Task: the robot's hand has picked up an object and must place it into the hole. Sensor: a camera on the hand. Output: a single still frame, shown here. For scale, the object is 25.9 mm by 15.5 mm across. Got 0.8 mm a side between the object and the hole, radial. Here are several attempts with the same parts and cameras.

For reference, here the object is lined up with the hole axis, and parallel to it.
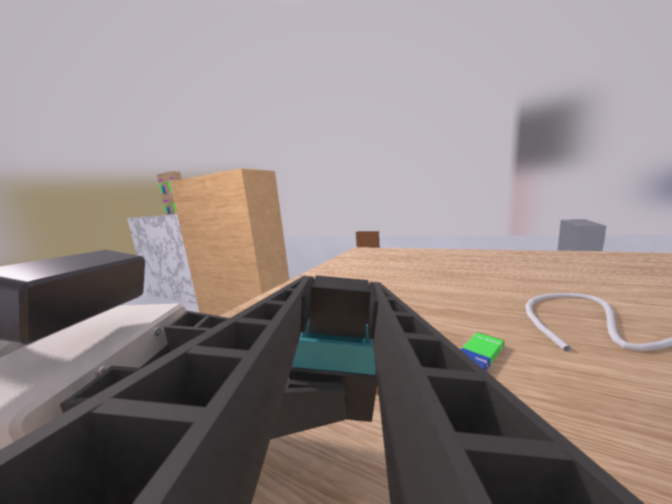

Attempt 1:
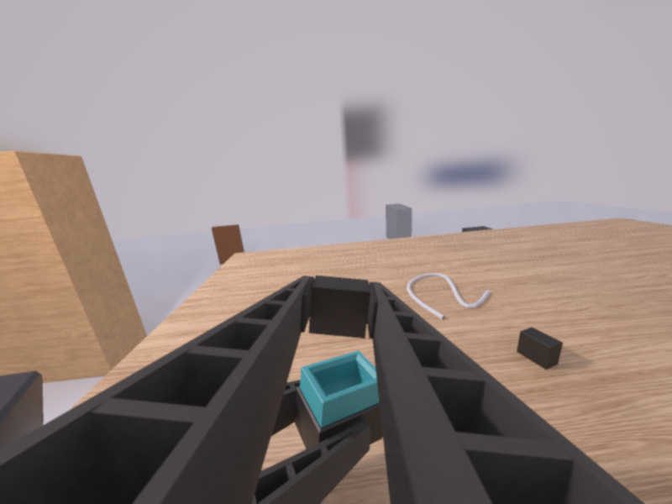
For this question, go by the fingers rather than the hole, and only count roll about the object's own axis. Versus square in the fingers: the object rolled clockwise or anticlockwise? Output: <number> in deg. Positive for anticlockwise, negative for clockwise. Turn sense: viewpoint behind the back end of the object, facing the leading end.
0
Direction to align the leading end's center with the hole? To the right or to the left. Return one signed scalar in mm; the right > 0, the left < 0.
5.2
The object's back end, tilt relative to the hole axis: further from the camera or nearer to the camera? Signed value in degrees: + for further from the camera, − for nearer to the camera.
0
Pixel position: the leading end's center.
(337, 327)
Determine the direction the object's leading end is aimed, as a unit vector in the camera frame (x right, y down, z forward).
[-0.08, 0.96, 0.25]

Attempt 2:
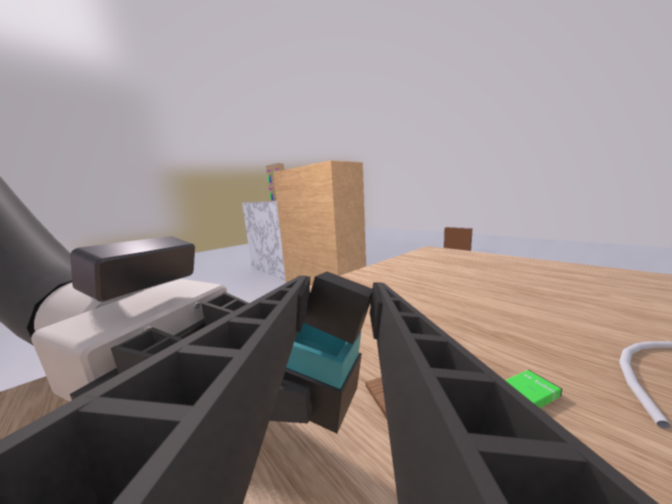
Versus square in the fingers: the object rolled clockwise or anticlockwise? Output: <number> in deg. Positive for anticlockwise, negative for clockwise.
-16
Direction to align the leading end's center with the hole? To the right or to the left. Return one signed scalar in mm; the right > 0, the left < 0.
-6.5
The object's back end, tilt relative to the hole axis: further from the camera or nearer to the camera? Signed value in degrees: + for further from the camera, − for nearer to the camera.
8
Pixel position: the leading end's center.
(332, 327)
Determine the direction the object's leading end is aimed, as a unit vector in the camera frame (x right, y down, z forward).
[-0.29, 0.94, 0.18]

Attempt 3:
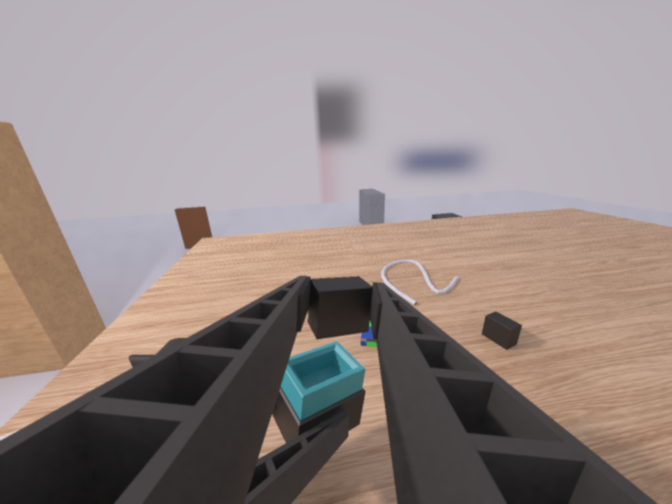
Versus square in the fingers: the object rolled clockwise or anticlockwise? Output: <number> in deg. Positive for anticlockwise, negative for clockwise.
24
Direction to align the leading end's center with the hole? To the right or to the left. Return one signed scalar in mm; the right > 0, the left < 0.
-5.3
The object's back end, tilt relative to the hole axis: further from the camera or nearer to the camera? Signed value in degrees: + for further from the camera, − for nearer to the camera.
3
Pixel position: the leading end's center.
(337, 327)
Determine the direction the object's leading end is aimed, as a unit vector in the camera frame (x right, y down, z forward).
[-0.08, 0.96, 0.25]

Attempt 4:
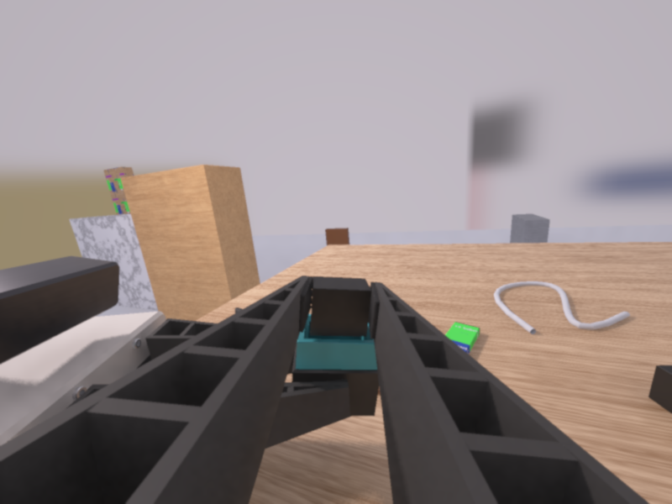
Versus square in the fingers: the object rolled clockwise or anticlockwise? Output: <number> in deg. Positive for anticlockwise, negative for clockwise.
7
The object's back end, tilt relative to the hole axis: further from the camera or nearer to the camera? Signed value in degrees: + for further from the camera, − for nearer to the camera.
0
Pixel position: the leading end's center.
(337, 327)
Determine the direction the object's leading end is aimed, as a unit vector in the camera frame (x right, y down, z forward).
[-0.08, 0.96, 0.26]

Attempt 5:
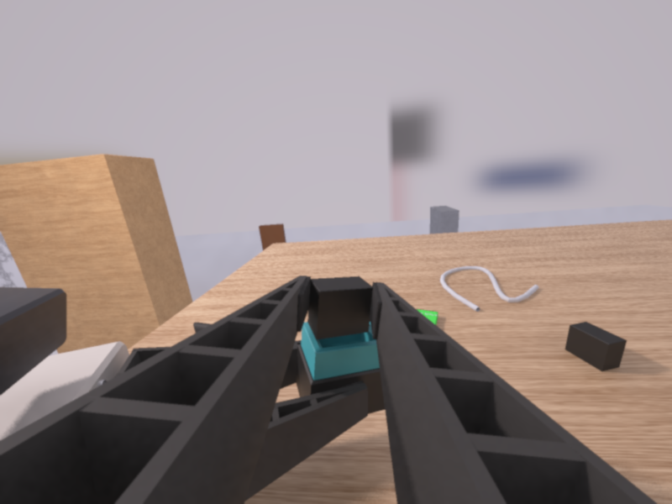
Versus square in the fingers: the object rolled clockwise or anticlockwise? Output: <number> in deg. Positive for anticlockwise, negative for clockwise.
23
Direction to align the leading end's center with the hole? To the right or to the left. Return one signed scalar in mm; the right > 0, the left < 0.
3.7
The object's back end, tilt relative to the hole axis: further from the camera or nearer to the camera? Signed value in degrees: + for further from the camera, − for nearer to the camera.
0
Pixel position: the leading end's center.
(337, 327)
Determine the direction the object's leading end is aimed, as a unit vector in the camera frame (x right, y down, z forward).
[-0.08, 0.96, 0.25]

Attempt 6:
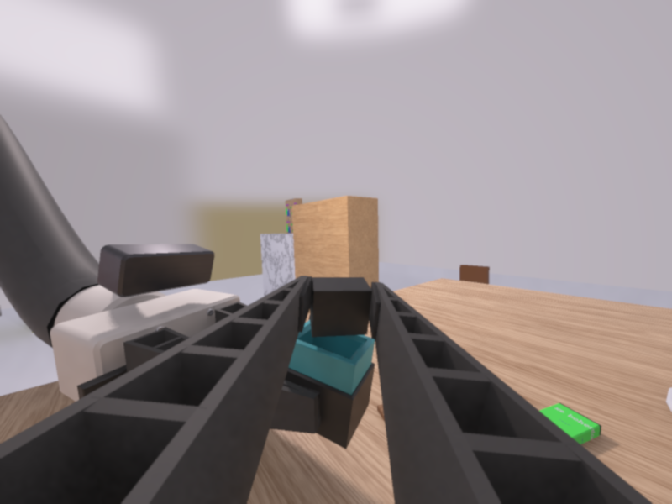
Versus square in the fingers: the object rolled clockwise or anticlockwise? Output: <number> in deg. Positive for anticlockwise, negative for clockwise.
12
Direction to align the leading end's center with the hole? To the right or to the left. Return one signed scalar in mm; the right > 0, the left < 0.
-2.8
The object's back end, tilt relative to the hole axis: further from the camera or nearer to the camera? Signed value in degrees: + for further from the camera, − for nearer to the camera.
-7
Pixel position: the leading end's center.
(337, 326)
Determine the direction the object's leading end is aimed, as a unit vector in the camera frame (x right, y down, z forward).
[-0.07, 0.95, 0.30]

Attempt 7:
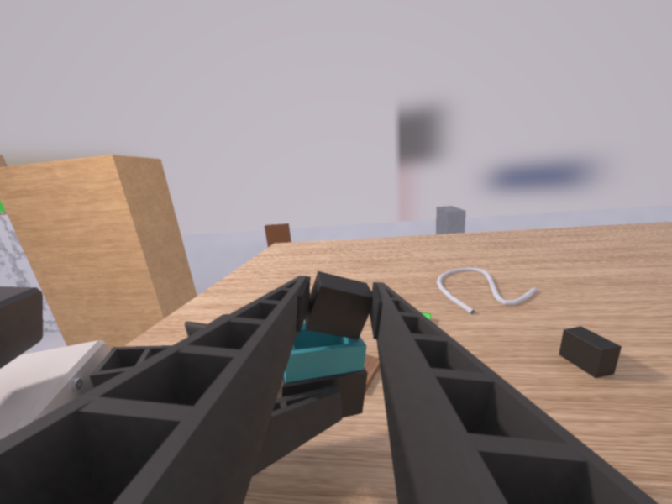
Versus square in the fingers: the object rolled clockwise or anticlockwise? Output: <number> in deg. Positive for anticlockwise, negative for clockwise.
12
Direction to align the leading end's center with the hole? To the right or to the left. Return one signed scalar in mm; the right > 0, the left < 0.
-4.2
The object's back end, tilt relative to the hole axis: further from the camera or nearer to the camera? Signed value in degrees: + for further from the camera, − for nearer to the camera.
-4
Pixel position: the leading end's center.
(330, 325)
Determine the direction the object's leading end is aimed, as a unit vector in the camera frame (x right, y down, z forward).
[-0.32, 0.90, 0.30]
